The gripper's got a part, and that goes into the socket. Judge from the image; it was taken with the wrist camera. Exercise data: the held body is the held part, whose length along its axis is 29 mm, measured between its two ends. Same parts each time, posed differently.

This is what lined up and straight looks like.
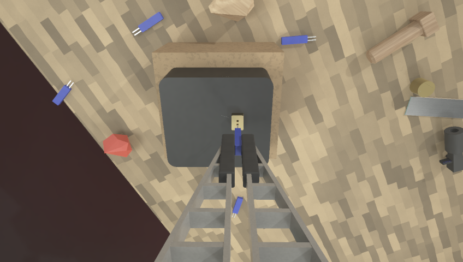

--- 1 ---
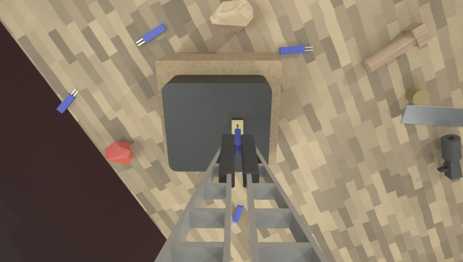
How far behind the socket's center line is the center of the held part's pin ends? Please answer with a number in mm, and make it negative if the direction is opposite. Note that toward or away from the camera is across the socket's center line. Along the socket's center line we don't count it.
-3
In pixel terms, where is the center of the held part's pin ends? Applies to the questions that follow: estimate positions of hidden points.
[237, 128]

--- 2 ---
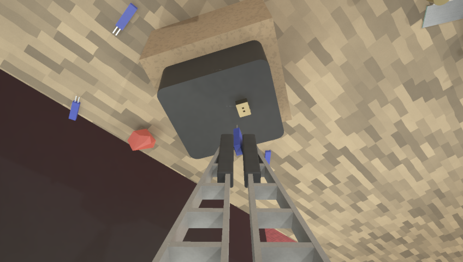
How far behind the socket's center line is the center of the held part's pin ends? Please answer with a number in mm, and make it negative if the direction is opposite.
+4
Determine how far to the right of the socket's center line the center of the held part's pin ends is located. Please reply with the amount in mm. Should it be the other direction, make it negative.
-5
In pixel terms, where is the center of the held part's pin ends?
[237, 127]

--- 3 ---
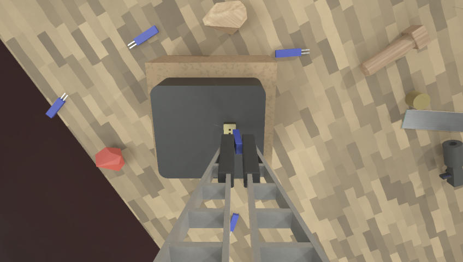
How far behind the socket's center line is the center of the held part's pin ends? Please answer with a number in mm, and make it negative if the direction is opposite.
-2
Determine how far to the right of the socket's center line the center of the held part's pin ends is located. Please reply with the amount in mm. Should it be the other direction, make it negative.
+3
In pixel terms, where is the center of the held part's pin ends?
[234, 129]

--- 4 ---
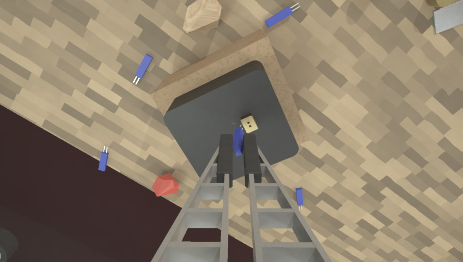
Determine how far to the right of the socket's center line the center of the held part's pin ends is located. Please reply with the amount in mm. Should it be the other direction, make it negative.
-5
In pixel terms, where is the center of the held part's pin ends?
[241, 126]

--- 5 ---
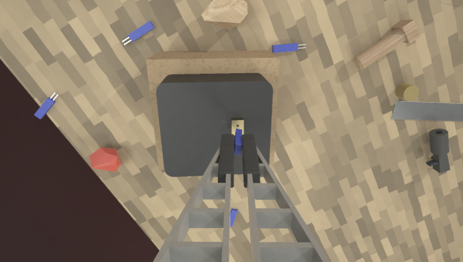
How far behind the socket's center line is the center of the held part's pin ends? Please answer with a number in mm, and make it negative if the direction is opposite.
0
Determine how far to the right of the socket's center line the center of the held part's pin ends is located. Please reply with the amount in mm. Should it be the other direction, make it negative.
0
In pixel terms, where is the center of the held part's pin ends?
[238, 129]

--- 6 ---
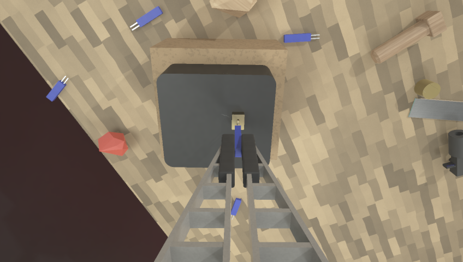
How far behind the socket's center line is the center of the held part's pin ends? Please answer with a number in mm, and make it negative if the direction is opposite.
0
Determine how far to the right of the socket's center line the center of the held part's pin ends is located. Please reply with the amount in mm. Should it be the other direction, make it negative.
0
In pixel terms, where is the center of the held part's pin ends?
[238, 122]

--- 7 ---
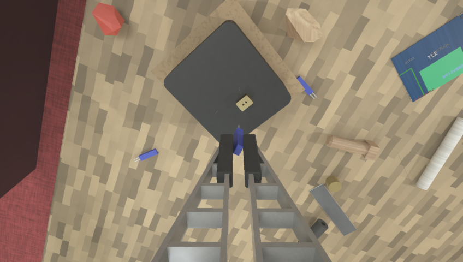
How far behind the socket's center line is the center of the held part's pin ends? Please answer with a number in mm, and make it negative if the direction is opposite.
+5
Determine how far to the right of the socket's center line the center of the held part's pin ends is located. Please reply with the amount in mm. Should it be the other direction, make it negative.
-5
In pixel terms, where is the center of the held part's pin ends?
[237, 127]
